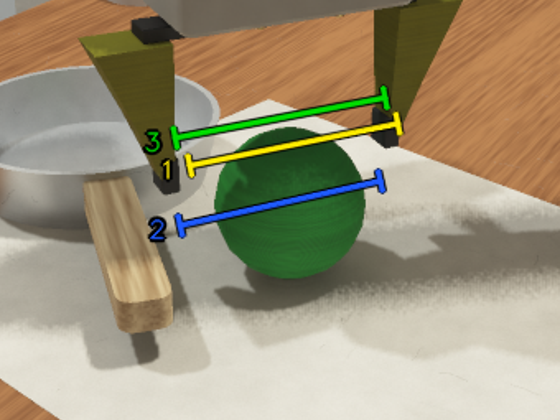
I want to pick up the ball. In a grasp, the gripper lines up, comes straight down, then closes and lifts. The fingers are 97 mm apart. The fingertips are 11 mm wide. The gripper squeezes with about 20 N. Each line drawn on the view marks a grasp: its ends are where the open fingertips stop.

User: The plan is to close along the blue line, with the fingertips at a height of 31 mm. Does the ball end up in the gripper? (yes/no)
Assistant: yes
